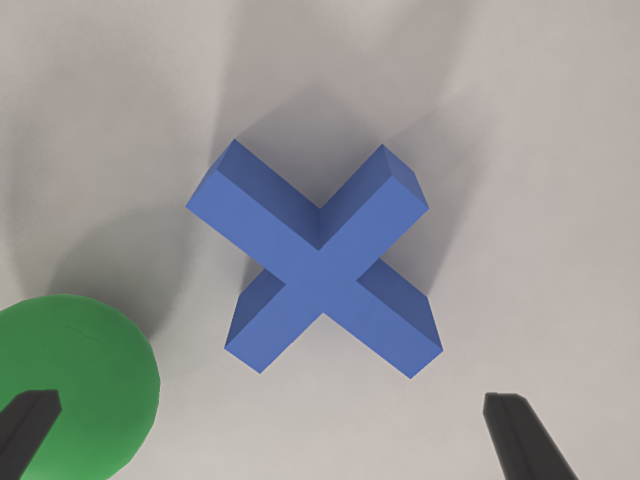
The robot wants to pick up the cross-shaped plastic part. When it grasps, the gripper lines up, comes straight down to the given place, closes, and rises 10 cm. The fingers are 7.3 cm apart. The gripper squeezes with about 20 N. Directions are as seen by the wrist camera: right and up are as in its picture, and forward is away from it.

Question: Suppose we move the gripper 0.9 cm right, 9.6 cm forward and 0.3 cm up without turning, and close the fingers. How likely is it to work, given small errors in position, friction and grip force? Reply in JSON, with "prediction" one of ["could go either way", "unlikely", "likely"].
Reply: {"prediction": "could go either way"}

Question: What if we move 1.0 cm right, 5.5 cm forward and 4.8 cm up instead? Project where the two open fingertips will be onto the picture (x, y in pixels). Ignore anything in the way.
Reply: [188, 161] and [464, 161]

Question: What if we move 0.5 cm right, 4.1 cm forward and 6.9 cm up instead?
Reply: [153, 67] and [455, 67]
